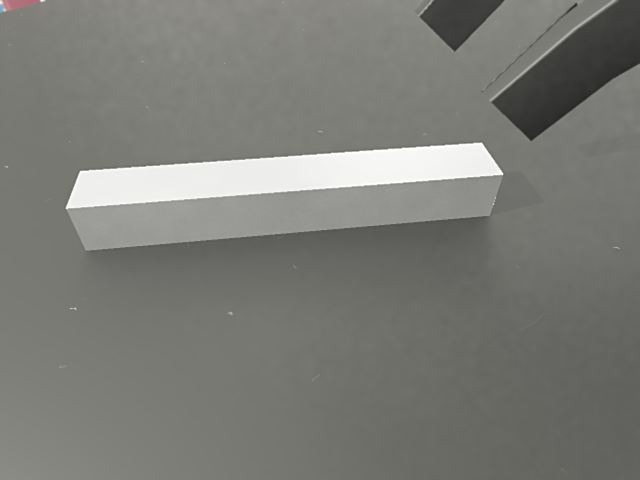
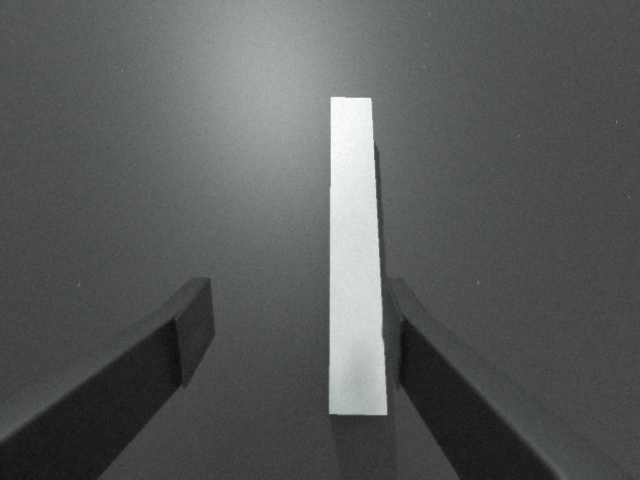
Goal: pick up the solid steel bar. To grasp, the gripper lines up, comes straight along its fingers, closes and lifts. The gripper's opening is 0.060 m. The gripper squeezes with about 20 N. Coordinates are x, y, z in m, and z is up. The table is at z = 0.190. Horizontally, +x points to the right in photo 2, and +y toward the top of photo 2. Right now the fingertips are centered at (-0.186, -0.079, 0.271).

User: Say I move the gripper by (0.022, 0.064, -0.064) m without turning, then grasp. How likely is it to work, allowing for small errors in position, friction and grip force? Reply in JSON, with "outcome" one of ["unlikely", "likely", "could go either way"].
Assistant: {"outcome": "likely"}

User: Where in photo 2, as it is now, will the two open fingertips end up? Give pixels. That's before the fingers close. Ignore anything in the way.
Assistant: (294, 225) and (398, 225)
